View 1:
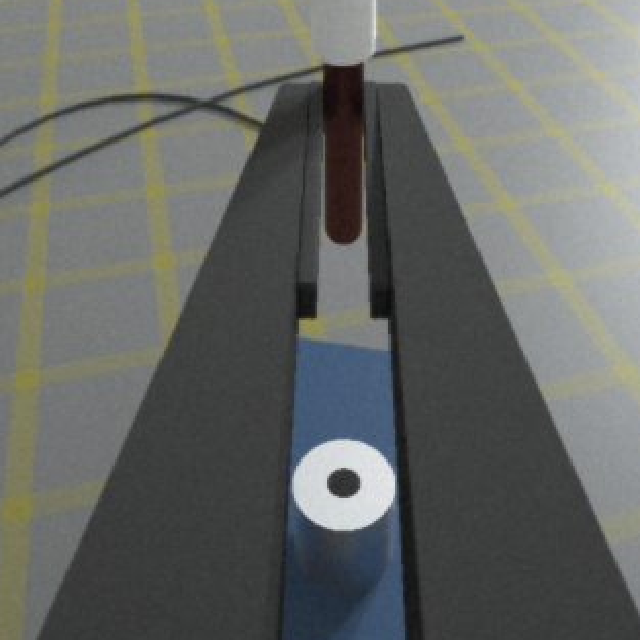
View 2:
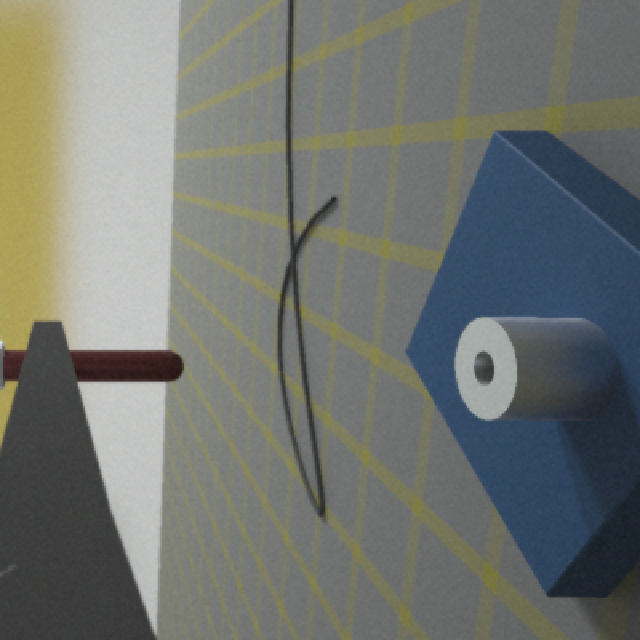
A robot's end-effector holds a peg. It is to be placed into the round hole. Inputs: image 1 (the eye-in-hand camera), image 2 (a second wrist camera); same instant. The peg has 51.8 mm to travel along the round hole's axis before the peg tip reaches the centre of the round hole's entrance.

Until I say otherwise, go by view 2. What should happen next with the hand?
It's lined up and straight, so guide it straight in.
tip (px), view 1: [343, 240]
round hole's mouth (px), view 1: [343, 483]
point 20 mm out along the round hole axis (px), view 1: [343, 397]
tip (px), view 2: [183, 366]
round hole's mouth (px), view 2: [483, 368]
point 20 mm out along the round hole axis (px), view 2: [367, 367]
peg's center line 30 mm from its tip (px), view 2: [12, 365]
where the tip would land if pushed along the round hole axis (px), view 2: [484, 369]
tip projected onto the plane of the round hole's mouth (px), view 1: [343, 483]
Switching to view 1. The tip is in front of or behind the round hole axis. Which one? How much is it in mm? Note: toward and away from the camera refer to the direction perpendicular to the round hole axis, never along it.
in front, 0.1 mm
